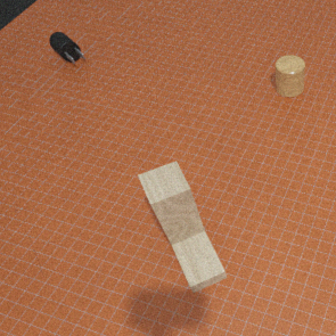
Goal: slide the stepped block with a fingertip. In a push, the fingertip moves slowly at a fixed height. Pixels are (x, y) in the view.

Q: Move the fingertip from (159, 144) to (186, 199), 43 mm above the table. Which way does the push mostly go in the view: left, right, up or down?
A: down

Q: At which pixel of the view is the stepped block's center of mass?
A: (180, 219)

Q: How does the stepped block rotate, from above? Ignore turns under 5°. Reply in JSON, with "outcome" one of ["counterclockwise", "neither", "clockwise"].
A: {"outcome": "clockwise"}
